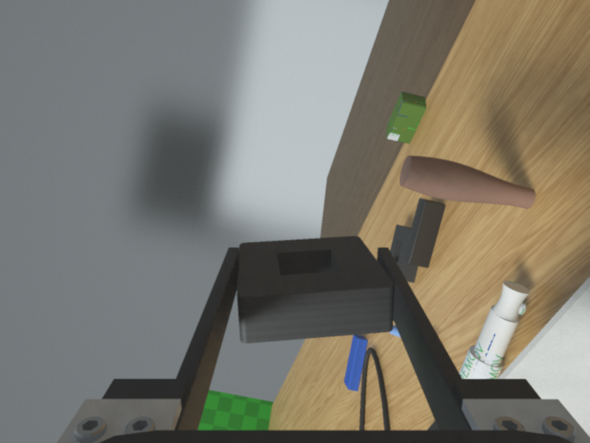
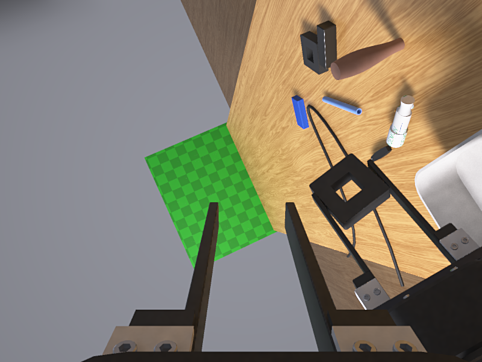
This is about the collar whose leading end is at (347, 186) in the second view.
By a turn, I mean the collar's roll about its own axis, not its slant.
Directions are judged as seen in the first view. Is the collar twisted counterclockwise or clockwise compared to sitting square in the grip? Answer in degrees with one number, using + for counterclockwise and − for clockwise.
6
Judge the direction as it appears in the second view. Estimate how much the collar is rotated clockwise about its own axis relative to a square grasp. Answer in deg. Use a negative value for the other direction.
-6
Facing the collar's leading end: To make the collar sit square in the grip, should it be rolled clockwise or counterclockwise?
clockwise
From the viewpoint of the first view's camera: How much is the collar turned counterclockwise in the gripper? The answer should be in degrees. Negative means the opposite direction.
6
